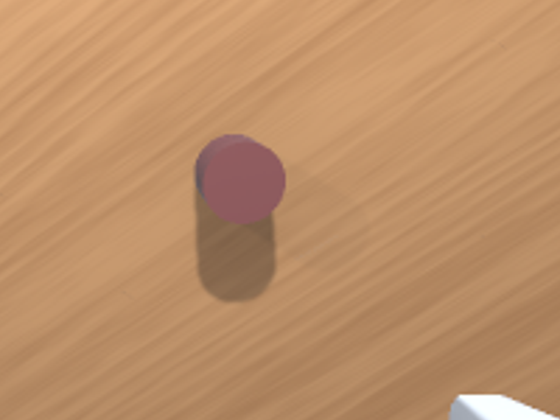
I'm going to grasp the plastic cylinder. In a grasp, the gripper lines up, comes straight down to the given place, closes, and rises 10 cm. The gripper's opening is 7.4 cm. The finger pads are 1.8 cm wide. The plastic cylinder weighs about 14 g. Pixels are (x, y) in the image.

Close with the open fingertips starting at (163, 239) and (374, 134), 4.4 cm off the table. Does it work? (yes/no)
no
